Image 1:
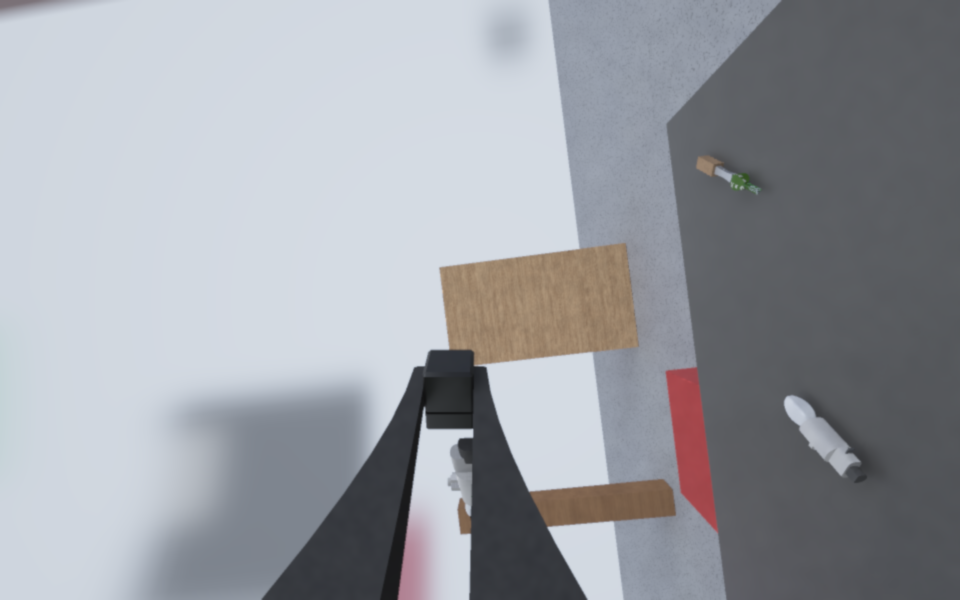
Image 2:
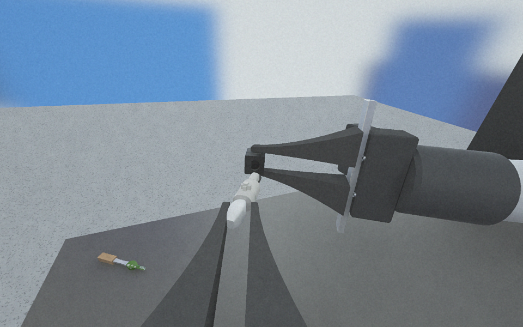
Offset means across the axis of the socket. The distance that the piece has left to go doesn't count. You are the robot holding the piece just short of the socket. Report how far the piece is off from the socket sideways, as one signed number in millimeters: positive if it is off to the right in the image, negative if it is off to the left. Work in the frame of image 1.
+5.7 mm
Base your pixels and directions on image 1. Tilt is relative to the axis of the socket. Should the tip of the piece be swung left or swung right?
It should be swung right.
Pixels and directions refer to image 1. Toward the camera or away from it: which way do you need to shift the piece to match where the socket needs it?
Away
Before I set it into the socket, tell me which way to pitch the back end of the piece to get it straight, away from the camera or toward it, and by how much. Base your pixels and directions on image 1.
Toward the camera by 12.6°
